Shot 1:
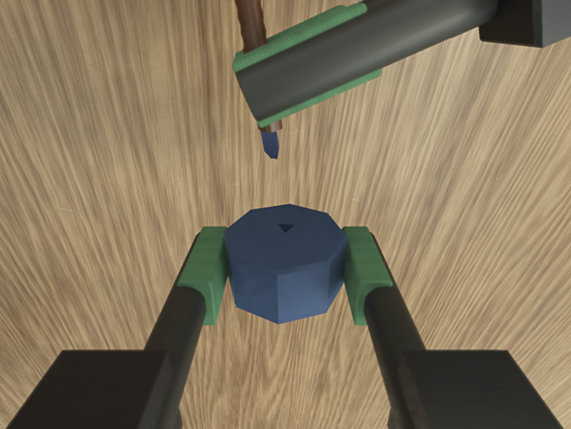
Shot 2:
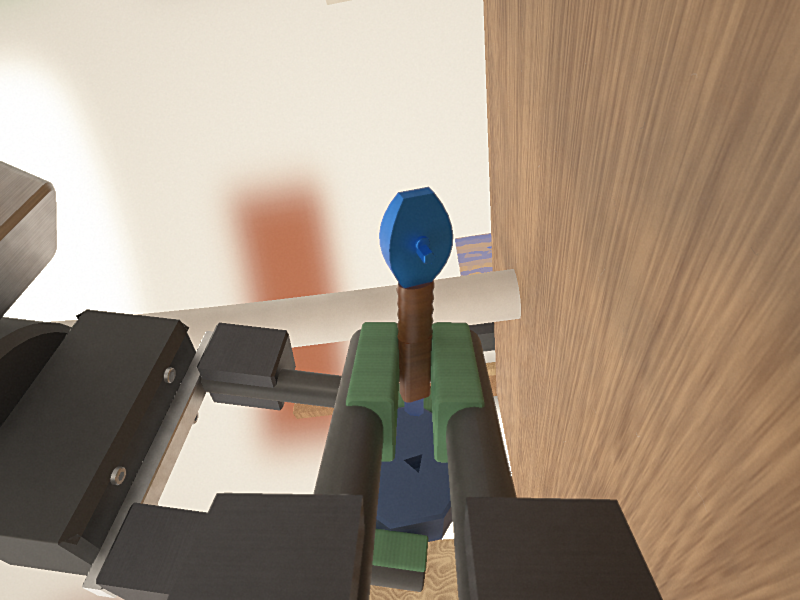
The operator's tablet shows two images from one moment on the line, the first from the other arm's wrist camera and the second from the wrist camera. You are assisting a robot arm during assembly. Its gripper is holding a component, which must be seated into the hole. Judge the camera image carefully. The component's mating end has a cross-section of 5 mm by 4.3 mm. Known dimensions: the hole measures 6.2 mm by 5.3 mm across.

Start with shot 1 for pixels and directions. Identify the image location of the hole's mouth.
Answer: (286, 226)
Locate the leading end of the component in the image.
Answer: (275, 157)
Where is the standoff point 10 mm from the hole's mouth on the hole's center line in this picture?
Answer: (285, 199)
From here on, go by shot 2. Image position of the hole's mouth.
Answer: (414, 462)
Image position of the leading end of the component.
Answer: (414, 413)
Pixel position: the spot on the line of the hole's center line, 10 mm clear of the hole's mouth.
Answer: (414, 447)
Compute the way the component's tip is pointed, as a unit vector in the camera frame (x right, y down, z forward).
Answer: [0.01, 0.78, 0.63]
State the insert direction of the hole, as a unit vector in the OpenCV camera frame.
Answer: [0.03, 0.68, 0.73]
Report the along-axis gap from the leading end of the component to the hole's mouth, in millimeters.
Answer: 24 mm
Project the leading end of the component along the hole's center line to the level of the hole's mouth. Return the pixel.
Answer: (415, 453)
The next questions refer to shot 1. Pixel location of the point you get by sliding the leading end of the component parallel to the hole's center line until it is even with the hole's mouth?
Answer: (276, 227)
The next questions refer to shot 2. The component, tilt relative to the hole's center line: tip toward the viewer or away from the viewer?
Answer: Toward
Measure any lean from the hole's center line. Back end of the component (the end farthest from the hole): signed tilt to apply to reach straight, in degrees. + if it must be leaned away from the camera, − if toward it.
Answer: -8°
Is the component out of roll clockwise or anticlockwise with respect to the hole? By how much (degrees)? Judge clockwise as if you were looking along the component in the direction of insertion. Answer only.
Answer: Anticlockwise, 33°
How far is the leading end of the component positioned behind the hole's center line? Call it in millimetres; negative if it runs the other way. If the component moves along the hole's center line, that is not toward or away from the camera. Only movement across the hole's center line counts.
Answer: 3
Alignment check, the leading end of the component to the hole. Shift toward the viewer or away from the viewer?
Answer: Toward
